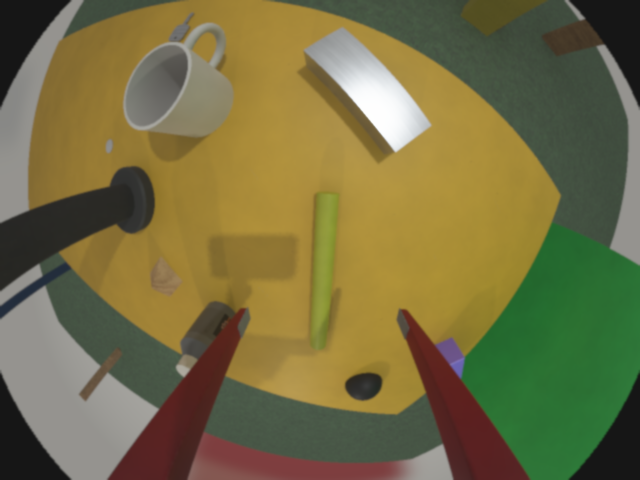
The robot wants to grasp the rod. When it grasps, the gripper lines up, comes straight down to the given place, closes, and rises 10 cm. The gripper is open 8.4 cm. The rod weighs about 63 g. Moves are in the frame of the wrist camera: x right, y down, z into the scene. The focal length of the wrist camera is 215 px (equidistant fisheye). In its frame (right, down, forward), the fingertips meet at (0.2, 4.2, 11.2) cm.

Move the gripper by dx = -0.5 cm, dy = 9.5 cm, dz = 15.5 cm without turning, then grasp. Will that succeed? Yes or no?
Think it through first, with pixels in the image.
Open fingertips: (287, 340) and (349, 341)
Their height above the table: 0.5 cm
Way in: clear.
The fingers overlap it by 1.6 cm from their tips.
Width at the pads: 2.1 cm
Once gripped, the pads press on it head-on.
Weight: about 63 g
Center of mass: (322, 282), 9.6 cm horizontally from the middle of where it's gripped
The pads can hold that.
Answer: Yes
